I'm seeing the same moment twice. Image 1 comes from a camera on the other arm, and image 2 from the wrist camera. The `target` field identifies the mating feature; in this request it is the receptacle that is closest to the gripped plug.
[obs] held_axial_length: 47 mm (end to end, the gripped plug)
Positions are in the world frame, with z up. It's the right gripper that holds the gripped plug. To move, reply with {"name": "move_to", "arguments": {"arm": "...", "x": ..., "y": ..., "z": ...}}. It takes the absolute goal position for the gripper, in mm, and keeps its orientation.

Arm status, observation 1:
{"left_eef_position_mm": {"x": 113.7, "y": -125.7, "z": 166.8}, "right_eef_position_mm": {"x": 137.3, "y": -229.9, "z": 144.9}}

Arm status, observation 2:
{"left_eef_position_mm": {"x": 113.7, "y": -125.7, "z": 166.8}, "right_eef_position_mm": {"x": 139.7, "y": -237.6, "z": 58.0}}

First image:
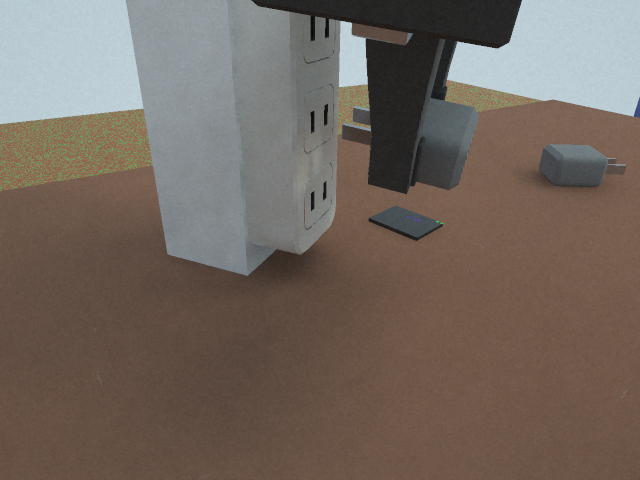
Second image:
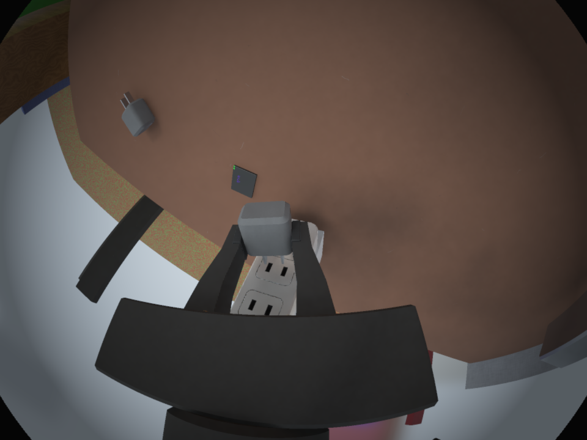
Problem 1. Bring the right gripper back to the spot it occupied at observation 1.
{"name": "move_to", "arguments": {"arm": "right", "x": 137.3, "y": -229.9, "z": 144.9}}
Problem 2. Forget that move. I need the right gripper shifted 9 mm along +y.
{"name": "move_to", "arguments": {"arm": "right", "x": 139.7, "y": -228.6, "z": 58.0}}
